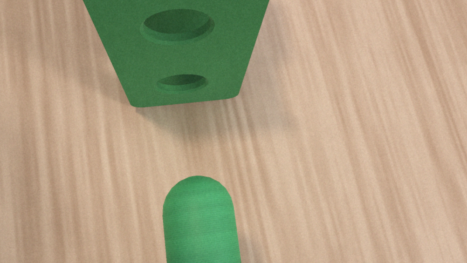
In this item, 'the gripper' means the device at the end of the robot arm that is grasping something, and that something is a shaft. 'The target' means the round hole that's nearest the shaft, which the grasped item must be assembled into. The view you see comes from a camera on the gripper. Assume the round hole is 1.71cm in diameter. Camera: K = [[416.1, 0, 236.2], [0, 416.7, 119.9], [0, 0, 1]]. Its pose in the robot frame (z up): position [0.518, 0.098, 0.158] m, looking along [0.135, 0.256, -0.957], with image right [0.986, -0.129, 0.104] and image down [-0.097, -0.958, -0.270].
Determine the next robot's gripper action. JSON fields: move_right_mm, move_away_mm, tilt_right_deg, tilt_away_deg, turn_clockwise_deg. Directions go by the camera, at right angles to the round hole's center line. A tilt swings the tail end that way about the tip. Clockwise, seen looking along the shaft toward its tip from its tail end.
{"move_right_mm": 0.0, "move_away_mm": -0.1, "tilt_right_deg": 0, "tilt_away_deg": 0, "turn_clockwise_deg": 0}
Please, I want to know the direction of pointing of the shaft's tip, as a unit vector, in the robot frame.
[-0.01, 1.00, 0.00]
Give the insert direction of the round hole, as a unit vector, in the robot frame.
[-0.01, 1.00, 0.00]
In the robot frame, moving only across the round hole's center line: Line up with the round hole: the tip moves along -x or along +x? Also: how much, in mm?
0 mm
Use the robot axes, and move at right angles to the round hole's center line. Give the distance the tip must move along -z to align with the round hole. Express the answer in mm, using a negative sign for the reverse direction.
0
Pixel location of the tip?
[194, 176]
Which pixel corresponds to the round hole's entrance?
[177, 28]
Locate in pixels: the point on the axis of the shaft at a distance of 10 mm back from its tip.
[199, 221]
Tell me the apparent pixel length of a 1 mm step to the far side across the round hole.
1.9
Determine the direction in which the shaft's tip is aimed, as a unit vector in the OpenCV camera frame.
[-0.14, -0.96, 0.25]
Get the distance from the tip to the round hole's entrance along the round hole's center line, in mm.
37
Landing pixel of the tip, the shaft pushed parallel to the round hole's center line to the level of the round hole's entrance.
[177, 28]
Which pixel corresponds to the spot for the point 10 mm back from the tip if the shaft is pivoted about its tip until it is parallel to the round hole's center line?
[199, 221]
